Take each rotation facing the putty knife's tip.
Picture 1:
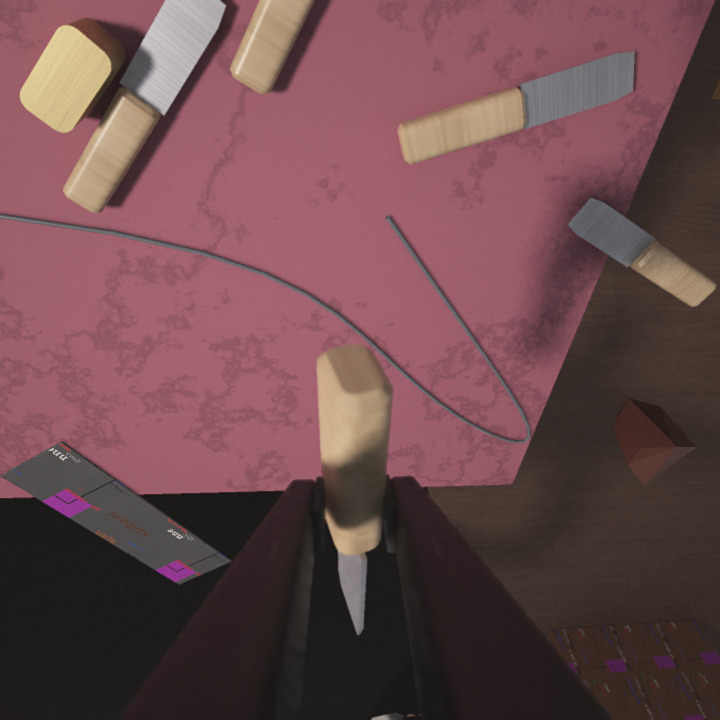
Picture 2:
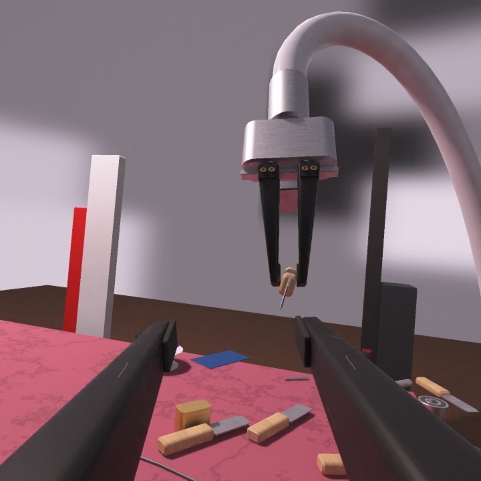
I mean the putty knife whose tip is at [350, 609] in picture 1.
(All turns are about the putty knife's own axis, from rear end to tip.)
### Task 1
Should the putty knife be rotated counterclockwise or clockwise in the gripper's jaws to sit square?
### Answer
Counterclockwise
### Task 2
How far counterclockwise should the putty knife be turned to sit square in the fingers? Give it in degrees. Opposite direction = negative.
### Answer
18
